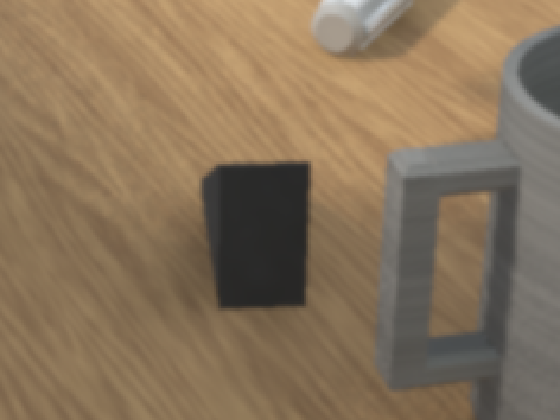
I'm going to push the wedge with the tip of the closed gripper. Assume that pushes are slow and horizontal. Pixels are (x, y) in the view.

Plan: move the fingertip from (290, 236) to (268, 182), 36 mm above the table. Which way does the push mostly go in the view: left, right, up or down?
up

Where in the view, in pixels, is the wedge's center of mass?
(254, 216)

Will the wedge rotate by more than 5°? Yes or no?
No
